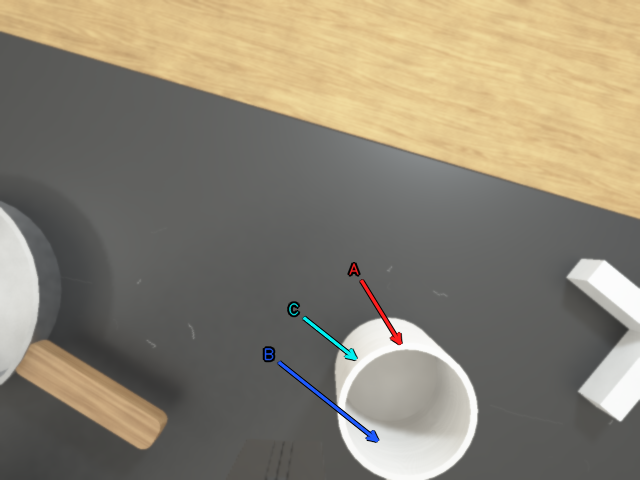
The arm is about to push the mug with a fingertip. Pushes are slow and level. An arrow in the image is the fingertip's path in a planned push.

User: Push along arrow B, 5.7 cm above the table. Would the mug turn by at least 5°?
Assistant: Yes
